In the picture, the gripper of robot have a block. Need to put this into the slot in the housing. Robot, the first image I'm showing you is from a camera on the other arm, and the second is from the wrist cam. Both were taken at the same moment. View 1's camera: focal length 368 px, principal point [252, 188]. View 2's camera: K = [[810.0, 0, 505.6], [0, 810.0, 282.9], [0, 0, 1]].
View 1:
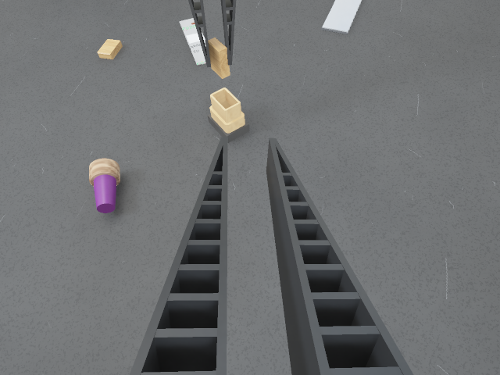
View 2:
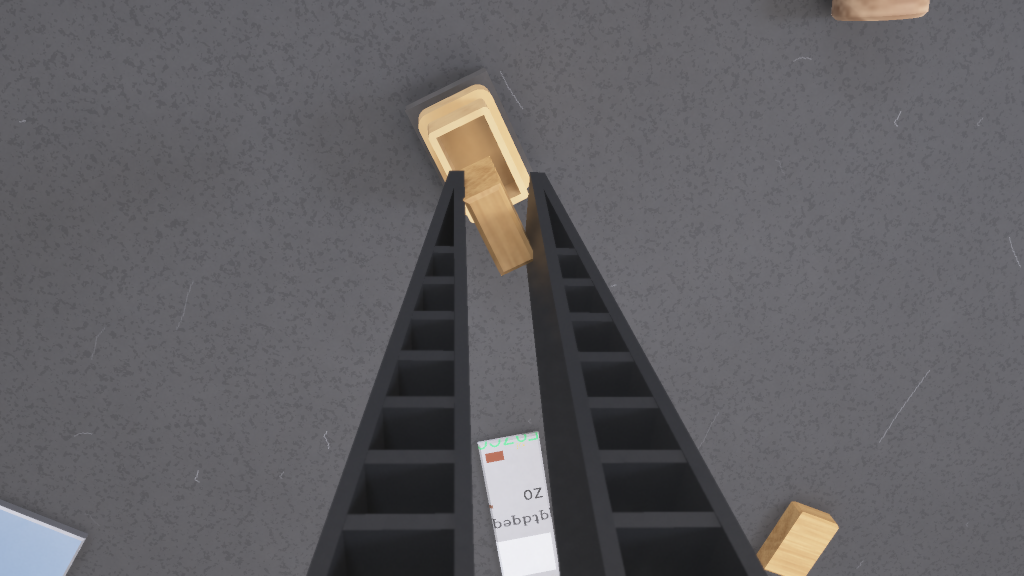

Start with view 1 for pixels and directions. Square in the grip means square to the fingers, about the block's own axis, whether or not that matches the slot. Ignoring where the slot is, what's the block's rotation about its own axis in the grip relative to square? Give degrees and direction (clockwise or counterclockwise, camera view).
27° counterclockwise
